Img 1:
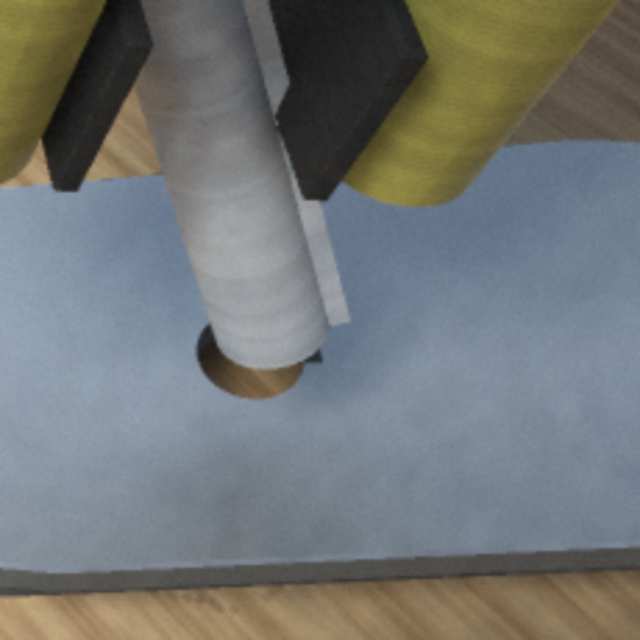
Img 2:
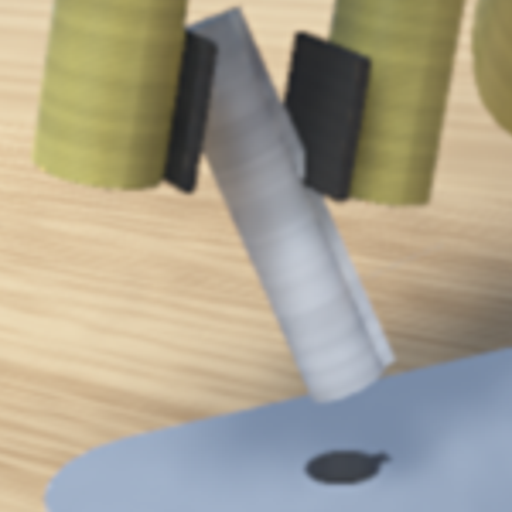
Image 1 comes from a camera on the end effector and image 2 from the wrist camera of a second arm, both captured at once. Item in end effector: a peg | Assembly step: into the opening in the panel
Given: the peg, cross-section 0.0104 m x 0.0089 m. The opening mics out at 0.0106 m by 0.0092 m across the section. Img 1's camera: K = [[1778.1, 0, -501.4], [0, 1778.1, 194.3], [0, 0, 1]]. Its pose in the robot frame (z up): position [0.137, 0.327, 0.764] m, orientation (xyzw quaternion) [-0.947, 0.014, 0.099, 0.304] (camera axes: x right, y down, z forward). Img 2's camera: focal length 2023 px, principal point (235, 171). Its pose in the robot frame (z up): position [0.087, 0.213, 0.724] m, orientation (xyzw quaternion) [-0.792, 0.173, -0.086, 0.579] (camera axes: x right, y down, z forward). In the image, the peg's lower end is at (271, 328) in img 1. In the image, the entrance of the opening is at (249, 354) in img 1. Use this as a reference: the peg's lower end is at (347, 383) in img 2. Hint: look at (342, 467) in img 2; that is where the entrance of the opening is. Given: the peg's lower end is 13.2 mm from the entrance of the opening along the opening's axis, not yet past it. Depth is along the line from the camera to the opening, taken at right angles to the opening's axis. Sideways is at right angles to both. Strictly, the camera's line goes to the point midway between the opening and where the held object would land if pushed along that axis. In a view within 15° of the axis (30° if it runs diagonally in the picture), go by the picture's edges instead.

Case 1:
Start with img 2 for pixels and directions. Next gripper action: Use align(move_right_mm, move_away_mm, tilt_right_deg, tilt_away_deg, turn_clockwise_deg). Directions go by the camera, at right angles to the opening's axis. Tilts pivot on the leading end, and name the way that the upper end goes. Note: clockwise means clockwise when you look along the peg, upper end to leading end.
align(-1.1, 5.0, 20, -7, 0)
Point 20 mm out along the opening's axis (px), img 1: (284, 232)
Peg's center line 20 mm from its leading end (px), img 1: (220, 155)
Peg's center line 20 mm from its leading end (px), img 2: (278, 225)
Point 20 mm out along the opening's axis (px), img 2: (334, 311)
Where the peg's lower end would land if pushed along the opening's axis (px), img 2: (353, 486)
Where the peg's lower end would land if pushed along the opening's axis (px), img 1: (249, 404)
